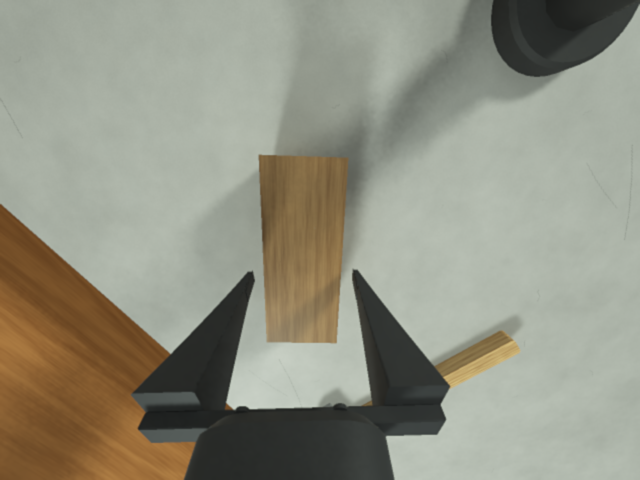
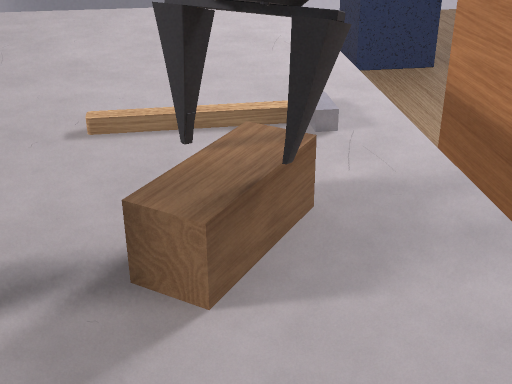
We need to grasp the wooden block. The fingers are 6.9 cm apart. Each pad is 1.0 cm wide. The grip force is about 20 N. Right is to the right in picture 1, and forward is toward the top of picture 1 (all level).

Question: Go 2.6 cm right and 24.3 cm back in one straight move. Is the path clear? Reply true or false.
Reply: true
